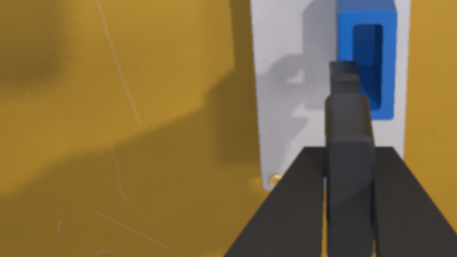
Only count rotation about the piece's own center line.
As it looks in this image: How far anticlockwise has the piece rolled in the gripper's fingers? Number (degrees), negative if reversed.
0
